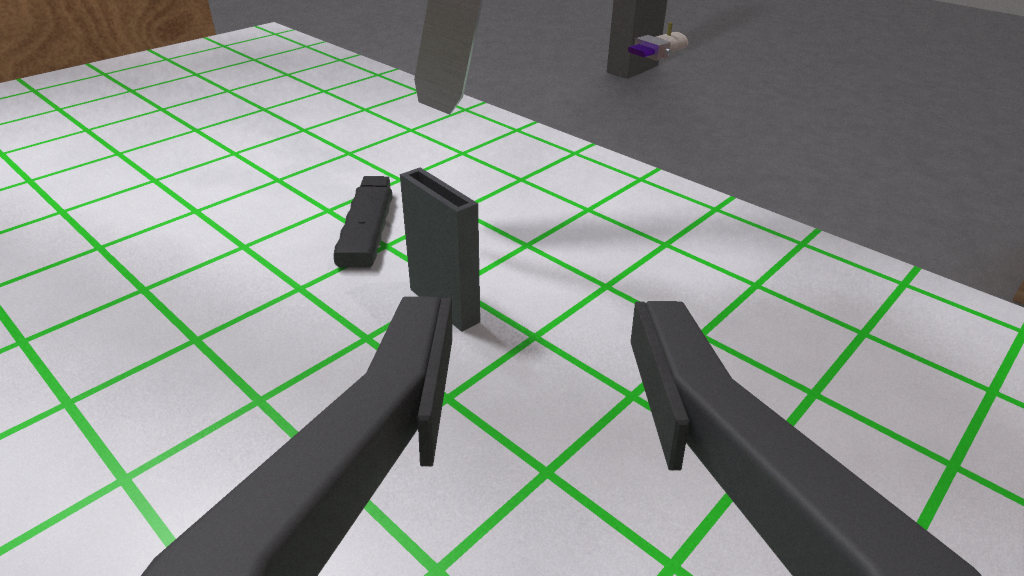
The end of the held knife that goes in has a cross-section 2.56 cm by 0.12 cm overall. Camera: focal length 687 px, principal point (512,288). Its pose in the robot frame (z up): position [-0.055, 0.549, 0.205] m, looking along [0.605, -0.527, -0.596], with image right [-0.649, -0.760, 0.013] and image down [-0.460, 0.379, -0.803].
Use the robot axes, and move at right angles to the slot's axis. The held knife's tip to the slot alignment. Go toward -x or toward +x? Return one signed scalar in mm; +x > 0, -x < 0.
-47.9
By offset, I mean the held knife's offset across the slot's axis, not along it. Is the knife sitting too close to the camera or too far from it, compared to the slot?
Too far
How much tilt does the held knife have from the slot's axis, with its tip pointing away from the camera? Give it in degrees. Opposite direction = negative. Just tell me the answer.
-12
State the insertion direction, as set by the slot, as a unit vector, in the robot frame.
[0.00, 0.00, -1.00]
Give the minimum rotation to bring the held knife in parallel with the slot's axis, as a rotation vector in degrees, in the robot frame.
[-18, -1, 0]
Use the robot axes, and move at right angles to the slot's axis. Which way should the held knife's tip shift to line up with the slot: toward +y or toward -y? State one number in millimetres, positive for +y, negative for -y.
+32.9
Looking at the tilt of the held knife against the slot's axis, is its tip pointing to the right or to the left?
Left
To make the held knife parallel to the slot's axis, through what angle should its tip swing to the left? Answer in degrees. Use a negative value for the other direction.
-14
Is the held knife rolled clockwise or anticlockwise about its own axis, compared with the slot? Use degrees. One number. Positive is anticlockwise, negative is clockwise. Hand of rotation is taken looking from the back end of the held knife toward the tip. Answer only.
+10
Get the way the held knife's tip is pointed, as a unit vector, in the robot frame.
[-0.03, 0.31, -0.95]
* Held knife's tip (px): (434,108)
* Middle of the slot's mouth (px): (437,188)
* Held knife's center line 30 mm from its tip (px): (449,30)
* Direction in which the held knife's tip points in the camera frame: [-0.23, 0.89, 0.39]
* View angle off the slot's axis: 62°
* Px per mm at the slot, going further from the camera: 1.4
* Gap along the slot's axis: 4.5 mm
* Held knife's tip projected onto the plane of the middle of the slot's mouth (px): (434,119)
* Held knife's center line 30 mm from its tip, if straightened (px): (429,31)
